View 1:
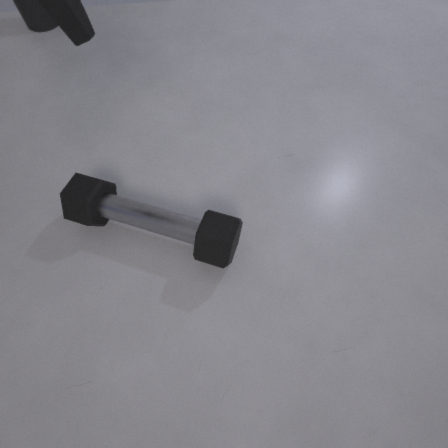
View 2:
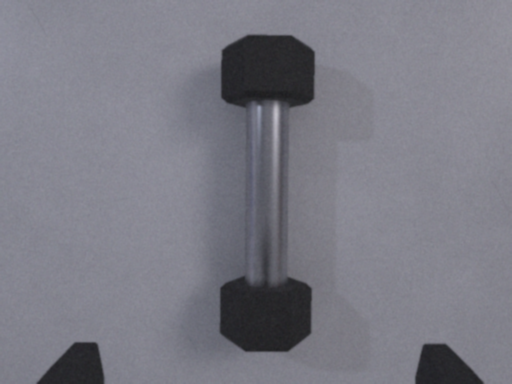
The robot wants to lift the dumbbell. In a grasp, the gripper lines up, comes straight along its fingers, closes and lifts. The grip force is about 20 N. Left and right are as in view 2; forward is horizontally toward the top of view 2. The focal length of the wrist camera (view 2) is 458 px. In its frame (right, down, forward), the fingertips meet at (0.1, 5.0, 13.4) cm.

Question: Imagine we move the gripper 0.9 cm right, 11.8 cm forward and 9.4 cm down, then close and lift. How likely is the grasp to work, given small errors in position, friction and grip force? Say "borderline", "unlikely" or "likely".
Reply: unlikely

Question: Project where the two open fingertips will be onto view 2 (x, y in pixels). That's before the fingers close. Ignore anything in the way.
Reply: (179, 44) and (369, 46)

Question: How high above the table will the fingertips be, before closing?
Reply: 5.2 cm

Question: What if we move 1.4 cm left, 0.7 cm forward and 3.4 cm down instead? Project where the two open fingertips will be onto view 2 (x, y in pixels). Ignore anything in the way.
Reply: (92, 303) and (346, 304)

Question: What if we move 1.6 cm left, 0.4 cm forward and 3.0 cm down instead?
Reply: (84, 316) and (343, 317)

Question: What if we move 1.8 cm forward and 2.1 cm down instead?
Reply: (120, 282) and (397, 284)

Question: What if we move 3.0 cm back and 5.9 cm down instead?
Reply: (147, 373) and (367, 374)
